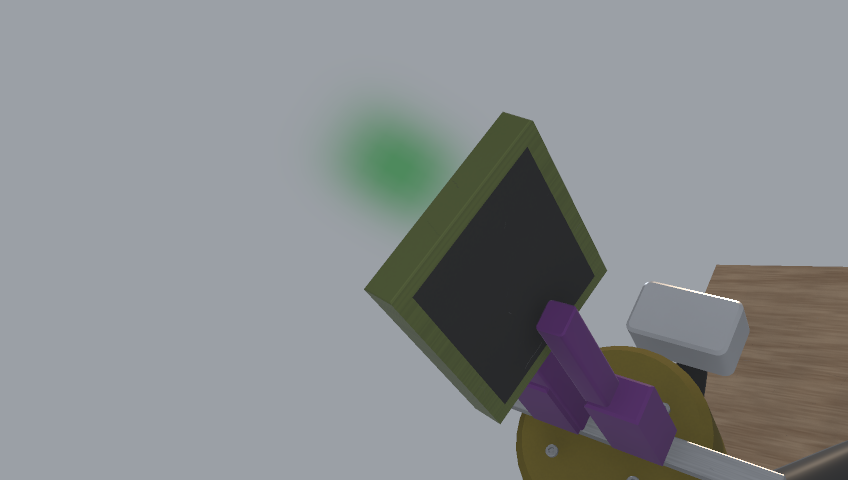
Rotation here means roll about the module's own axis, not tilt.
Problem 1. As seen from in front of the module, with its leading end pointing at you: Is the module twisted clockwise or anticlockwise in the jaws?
Clockwise

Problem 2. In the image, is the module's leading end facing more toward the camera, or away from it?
Toward

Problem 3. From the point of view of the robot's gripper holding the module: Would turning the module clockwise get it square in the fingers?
Yes
